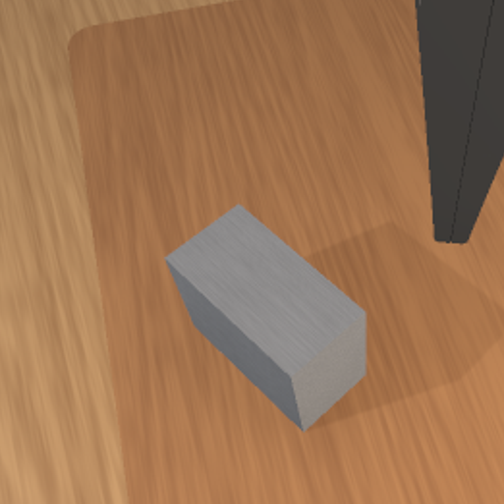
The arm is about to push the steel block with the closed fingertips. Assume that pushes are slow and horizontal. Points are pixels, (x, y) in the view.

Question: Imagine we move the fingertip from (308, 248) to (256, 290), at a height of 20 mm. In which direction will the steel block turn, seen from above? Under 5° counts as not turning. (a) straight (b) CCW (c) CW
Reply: b
